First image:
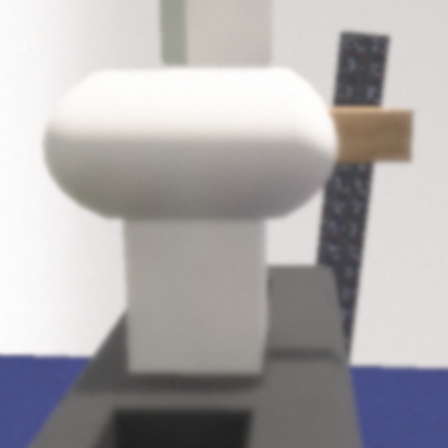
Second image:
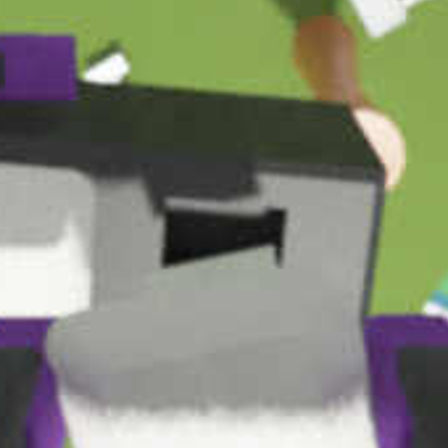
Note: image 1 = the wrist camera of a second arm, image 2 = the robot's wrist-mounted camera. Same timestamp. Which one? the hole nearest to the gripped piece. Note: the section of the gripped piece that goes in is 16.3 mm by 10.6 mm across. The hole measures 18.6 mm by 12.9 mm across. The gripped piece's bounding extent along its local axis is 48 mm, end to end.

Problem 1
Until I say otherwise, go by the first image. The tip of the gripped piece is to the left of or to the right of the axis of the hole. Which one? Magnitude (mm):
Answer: Left, 0.6 mm
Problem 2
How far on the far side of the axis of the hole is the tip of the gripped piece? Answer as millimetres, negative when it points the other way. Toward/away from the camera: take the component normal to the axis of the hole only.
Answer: -0.5
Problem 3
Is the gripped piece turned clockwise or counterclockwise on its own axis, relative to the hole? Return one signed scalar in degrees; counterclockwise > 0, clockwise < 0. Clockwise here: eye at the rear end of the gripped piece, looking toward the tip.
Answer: 17
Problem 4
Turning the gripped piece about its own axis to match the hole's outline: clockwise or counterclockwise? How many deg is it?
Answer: Clockwise, 17°
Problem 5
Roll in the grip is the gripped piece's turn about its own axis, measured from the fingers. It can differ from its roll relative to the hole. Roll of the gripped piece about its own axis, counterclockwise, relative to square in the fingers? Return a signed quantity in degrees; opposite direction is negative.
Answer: 12
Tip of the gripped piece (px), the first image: (214, 65)
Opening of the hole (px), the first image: (222, 290)
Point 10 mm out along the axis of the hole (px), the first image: (221, 214)
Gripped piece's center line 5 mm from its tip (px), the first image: (213, 21)
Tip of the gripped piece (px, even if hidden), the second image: (220, 295)
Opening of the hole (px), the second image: (223, 244)
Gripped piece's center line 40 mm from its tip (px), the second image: (221, 407)
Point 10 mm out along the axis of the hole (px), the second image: (223, 262)
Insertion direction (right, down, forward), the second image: [-0.02, -0.38, 0.92]
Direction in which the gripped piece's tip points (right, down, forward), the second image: [-0.02, -0.38, 0.92]
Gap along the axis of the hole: 28.2 mm
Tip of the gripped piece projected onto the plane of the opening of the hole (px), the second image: (219, 240)
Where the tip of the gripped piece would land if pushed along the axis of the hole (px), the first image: (218, 291)
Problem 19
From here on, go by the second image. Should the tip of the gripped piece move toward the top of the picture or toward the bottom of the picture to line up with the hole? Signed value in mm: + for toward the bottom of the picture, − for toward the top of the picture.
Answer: 0.6
